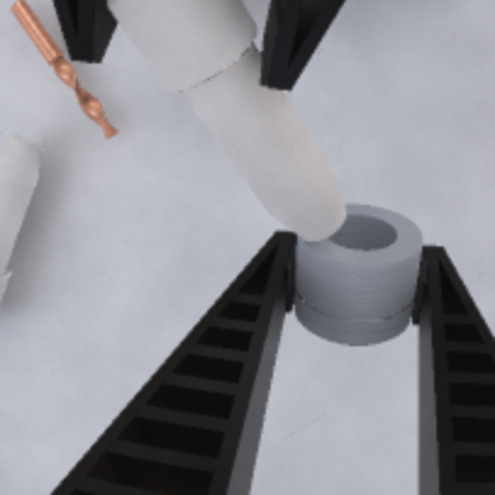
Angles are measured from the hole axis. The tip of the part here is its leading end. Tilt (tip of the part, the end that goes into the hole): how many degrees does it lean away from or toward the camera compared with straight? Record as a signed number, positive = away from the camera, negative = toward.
16°
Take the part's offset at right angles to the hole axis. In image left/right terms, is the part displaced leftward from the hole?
Yes
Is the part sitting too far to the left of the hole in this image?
Yes
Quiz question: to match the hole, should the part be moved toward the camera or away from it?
Away from it
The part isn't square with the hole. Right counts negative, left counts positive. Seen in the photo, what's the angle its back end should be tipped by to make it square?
-30°
